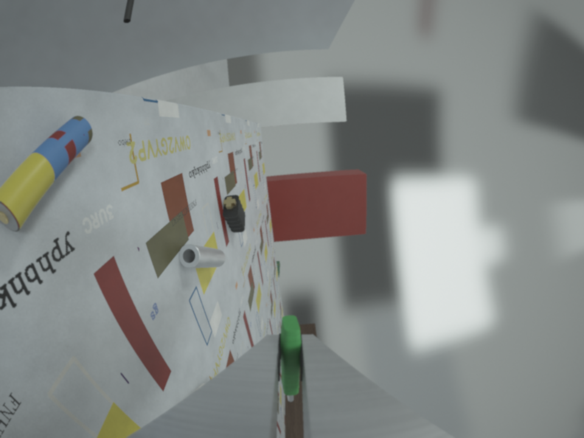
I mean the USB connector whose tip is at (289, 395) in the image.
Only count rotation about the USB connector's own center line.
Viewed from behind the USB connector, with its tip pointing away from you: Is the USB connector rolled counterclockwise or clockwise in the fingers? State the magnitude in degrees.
Counterclockwise, 9 degrees
